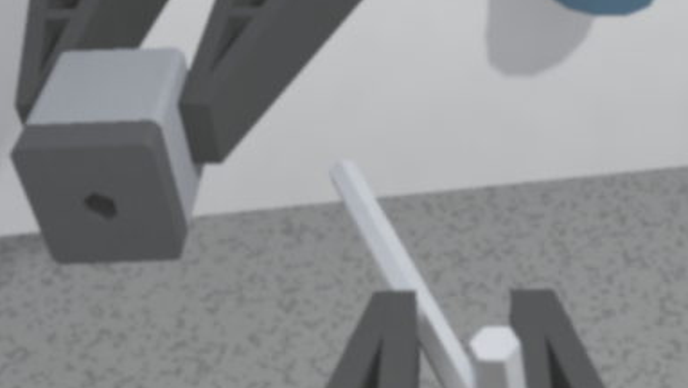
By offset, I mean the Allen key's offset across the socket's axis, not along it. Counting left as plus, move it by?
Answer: 27.2 mm
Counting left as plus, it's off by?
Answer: -27.2 mm
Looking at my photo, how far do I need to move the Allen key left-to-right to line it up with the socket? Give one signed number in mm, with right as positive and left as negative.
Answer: -27.2 mm
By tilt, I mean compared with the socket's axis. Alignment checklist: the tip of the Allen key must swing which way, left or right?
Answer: right
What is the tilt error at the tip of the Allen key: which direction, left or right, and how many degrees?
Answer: Left, 18°
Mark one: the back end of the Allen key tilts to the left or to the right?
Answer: right
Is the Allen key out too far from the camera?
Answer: No
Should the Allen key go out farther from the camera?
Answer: Yes
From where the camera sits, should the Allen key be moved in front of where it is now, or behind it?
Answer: behind
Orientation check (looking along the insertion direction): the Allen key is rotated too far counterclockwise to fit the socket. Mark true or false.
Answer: True
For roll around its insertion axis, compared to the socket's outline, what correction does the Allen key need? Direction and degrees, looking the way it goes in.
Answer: Clockwise 7°
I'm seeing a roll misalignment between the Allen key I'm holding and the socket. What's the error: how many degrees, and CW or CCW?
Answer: 7° CCW
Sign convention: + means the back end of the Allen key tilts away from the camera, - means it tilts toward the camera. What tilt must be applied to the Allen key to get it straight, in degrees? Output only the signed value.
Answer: +7
